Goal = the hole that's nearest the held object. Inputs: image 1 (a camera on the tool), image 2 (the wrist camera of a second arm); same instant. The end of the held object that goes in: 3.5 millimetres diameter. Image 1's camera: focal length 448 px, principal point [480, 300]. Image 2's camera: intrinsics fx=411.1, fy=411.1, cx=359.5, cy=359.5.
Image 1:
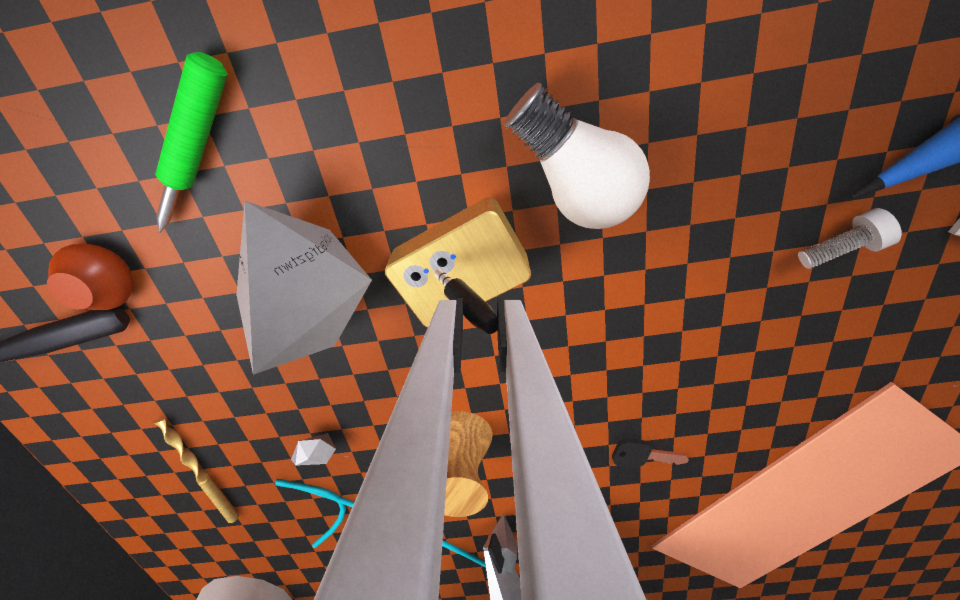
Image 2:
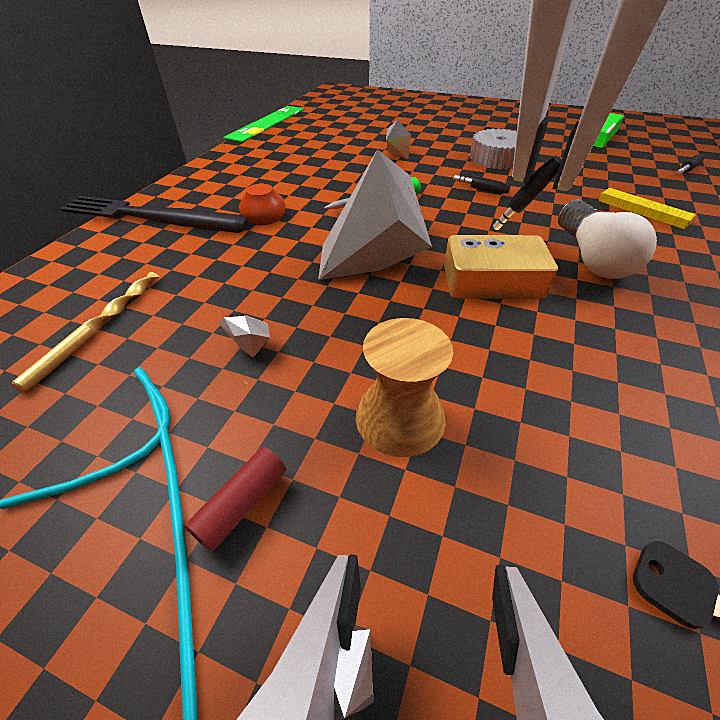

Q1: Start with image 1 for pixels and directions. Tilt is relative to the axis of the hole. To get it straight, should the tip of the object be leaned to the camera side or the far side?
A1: Lean it 7° to the camera side.

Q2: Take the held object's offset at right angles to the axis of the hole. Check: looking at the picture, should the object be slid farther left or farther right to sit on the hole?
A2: Farther right

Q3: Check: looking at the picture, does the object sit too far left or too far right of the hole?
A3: Too far left

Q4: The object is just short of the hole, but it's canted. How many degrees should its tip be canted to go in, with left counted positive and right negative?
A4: -27°
